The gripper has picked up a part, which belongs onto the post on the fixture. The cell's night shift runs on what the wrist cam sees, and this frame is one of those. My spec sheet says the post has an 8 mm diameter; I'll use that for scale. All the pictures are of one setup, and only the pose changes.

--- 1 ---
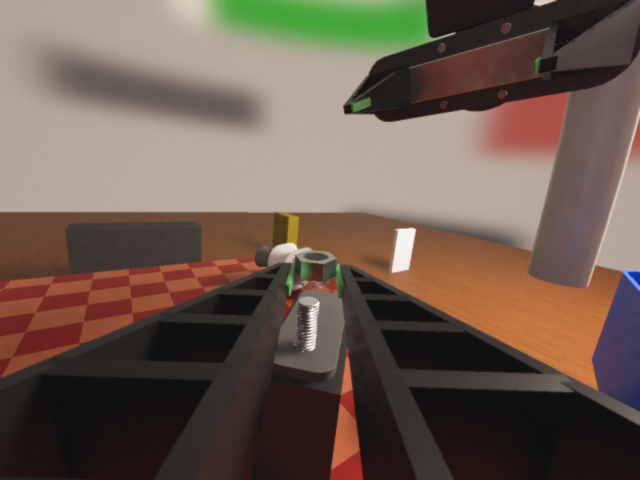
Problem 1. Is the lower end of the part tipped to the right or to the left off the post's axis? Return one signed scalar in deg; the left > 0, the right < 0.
-3
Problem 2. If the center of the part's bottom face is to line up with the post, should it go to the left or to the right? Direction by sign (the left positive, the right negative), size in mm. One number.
1.4
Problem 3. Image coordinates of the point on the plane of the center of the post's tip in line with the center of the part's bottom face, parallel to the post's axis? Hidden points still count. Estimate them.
(312, 302)
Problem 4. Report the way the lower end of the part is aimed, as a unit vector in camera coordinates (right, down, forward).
[-0.04, 0.96, 0.26]

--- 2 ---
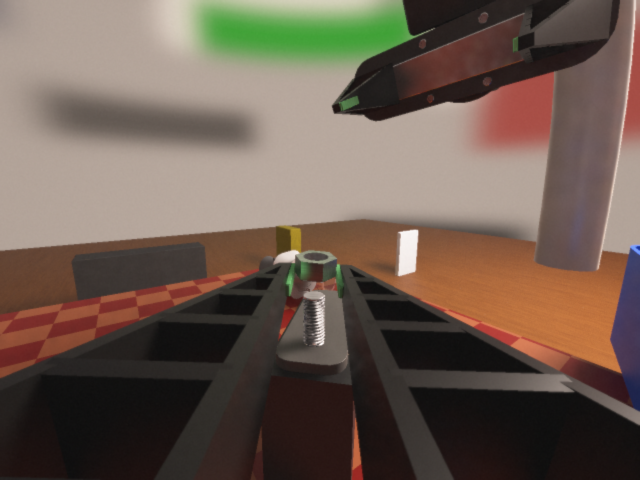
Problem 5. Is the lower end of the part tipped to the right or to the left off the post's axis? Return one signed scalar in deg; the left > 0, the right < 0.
2
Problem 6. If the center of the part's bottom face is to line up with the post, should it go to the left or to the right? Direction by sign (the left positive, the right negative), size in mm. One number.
0.5
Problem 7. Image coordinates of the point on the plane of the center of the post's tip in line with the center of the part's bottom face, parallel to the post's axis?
(315, 296)
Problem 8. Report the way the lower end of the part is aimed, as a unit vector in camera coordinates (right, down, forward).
[-0.04, 0.96, 0.26]

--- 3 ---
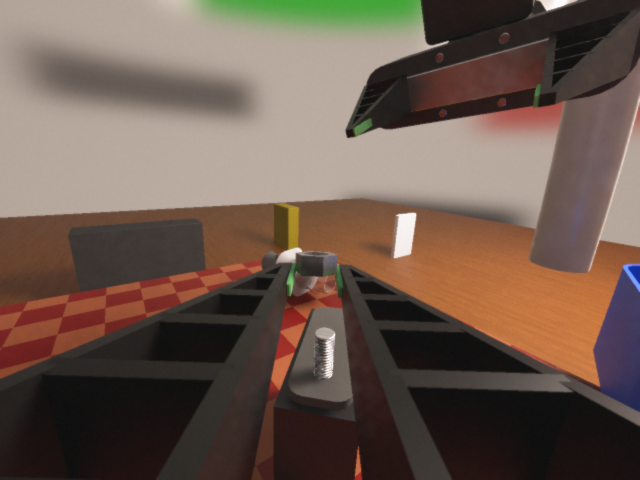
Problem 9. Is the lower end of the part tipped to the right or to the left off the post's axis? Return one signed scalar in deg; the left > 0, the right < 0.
-1
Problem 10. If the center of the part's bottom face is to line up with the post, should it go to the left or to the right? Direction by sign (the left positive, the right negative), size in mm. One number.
-4.5
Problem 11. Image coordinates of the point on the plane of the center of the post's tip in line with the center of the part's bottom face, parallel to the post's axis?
(313, 337)
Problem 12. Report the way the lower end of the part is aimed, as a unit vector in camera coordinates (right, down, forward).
[-0.03, 1.00, 0.08]

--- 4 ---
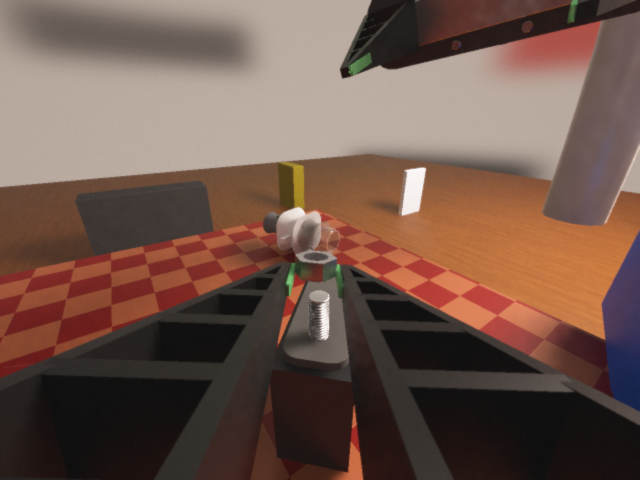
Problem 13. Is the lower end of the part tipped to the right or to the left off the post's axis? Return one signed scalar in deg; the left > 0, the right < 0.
2
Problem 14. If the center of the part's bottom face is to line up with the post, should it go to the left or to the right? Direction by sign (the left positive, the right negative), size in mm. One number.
-1.4
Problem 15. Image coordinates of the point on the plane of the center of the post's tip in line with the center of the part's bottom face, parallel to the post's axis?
(315, 297)
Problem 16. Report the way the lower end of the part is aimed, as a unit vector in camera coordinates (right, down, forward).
[-0.04, 0.96, 0.26]

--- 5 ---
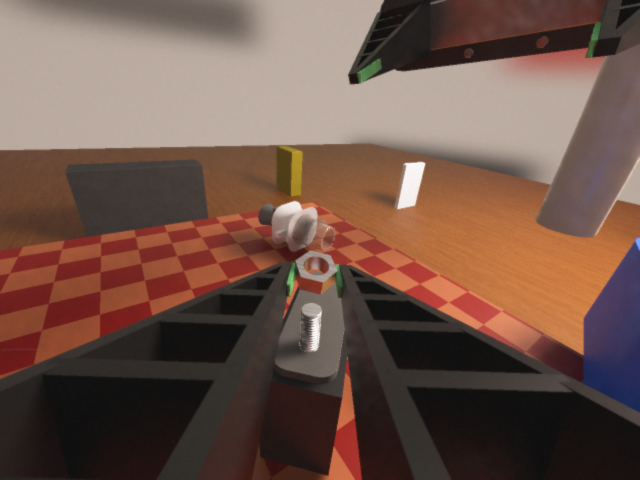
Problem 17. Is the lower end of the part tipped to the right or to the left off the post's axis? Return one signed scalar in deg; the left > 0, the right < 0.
3
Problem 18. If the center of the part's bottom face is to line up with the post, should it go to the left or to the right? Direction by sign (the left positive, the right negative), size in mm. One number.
0.1
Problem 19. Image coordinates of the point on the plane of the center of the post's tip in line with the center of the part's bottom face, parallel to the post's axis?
(312, 305)
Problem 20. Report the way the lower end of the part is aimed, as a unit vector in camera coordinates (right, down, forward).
[-0.11, 0.74, 0.66]

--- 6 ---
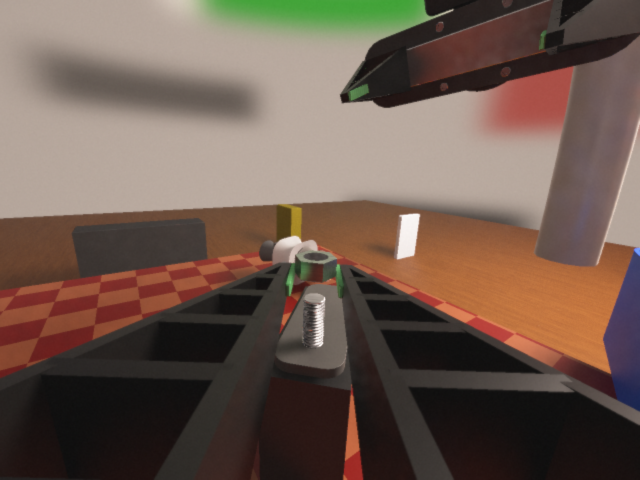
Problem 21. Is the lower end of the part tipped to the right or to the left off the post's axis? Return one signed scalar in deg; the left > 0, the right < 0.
0
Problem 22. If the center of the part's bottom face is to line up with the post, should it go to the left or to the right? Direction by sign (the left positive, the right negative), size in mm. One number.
0.0
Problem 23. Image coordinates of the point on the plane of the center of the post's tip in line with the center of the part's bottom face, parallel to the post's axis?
(314, 297)
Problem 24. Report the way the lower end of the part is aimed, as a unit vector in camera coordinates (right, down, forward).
[-0.04, 0.96, 0.26]

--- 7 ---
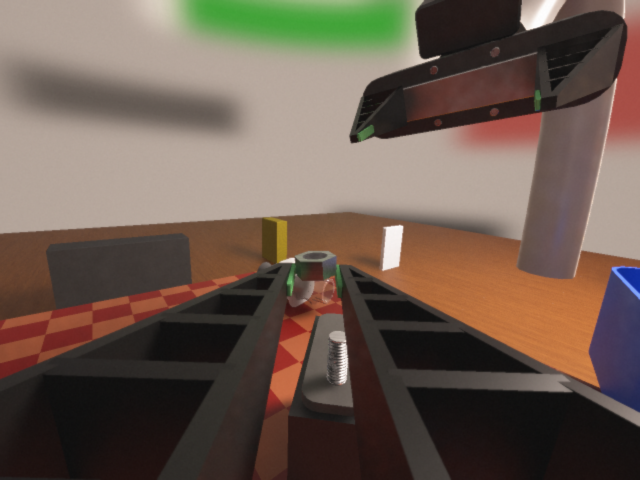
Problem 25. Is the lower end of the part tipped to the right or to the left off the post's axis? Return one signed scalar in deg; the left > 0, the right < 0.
-5
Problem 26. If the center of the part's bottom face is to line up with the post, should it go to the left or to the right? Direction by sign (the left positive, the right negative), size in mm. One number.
-9.4
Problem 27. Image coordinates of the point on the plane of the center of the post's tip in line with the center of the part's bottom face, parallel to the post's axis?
(313, 337)
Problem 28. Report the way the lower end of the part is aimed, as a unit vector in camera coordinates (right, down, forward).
[0.05, 0.97, 0.22]
